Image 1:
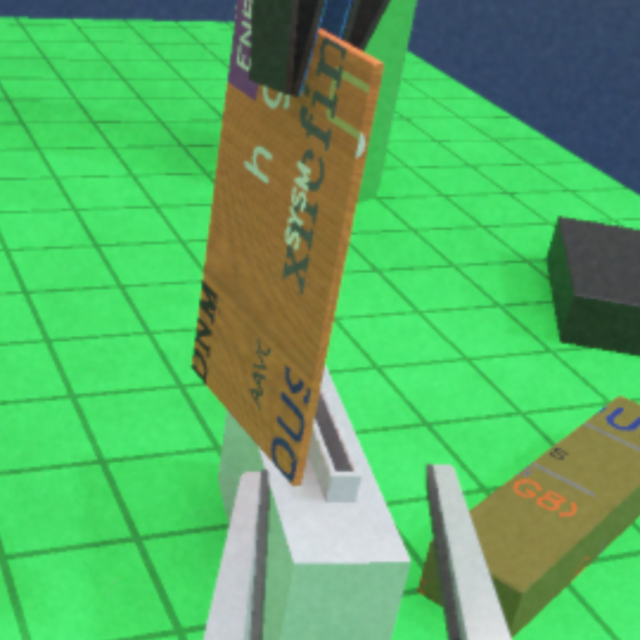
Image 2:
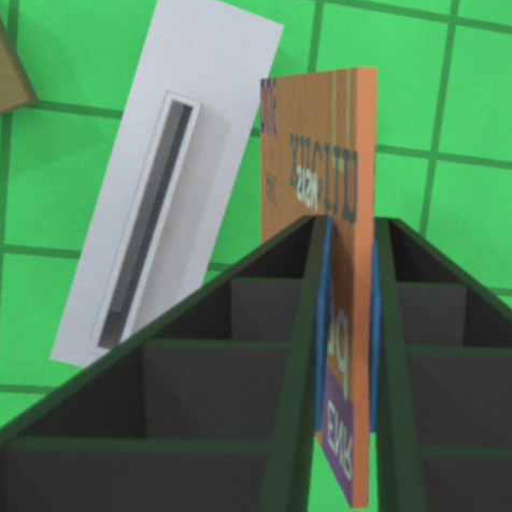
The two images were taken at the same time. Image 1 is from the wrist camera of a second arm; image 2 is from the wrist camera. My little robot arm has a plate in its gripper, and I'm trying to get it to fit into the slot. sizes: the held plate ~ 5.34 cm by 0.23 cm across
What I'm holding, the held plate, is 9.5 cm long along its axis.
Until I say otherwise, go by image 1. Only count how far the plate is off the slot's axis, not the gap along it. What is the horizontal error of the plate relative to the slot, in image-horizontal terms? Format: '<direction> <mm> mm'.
left 18.2 mm
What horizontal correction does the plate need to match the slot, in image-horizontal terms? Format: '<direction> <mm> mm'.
right 18.2 mm
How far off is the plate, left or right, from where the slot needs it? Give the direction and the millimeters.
18.2 mm left
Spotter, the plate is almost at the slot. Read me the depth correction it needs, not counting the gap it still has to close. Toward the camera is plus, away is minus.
-18.5 mm
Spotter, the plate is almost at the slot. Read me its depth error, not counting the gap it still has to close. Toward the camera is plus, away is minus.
+18.5 mm
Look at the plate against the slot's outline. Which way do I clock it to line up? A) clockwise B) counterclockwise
A
